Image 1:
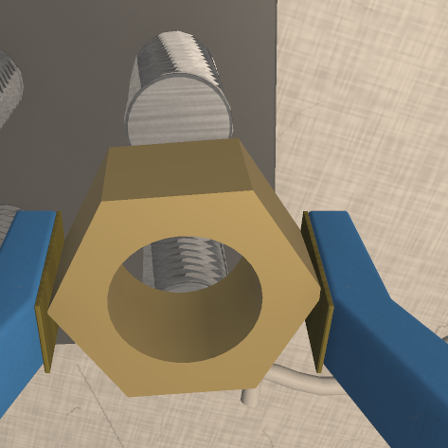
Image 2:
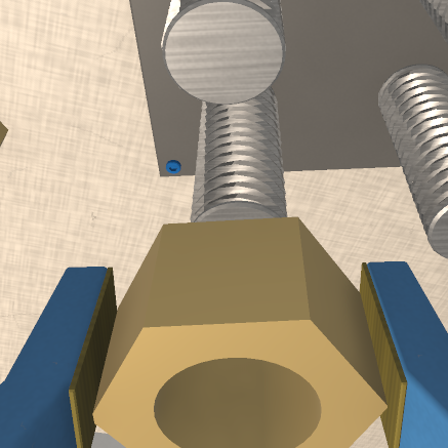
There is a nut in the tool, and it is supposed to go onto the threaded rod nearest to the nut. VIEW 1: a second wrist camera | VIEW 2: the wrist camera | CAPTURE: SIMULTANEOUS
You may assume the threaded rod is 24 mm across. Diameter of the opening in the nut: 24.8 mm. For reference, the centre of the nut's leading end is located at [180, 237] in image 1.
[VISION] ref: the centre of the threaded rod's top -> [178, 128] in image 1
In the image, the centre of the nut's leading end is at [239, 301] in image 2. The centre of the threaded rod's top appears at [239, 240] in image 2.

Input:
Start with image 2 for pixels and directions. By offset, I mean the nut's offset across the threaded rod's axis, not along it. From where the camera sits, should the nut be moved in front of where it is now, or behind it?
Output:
behind
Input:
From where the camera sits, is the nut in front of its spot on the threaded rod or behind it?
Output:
in front
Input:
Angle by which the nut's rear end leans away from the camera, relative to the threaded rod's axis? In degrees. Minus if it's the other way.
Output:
-5.1
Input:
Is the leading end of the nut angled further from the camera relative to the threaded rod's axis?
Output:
Yes
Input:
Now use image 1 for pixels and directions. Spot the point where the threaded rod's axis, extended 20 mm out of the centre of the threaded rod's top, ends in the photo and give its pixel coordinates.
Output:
[181, 158]
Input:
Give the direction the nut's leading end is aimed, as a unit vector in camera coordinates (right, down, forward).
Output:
[-0.02, -0.49, 0.87]
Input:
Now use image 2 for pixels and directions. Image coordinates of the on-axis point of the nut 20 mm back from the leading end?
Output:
[237, 410]
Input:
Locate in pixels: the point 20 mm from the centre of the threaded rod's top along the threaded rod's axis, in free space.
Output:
[238, 317]
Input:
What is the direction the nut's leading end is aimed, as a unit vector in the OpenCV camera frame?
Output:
[0.00, -0.45, 0.89]
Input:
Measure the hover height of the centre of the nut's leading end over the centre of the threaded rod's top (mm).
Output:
26.1 mm
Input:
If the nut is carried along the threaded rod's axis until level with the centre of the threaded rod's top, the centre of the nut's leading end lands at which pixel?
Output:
[239, 198]
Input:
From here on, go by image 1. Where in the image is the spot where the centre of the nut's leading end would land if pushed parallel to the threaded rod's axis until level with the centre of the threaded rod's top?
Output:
[177, 186]
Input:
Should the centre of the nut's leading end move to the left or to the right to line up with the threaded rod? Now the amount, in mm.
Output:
Right, 1.2 mm
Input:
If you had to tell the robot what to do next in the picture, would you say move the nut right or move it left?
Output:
I'd say move it right.
